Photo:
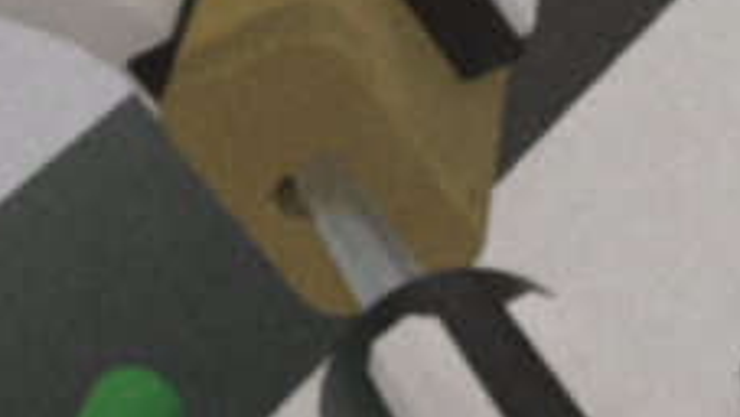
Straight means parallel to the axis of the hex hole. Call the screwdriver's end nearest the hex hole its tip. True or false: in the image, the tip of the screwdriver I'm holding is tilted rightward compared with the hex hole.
False
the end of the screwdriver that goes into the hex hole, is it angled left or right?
left
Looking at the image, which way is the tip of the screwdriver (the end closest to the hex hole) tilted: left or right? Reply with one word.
left
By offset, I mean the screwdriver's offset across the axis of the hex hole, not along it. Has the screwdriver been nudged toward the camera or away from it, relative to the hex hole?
Toward it
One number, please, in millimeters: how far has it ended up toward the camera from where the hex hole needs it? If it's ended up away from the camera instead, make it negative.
+6.0 mm
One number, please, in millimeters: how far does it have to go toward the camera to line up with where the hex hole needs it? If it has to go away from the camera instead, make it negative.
-6.0 mm
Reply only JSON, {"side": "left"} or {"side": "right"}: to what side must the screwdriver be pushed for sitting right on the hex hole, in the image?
{"side": "left"}
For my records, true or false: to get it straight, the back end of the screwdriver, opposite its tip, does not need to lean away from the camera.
False
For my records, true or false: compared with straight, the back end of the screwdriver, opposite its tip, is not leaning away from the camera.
True
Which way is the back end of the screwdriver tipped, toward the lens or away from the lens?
Toward the lens
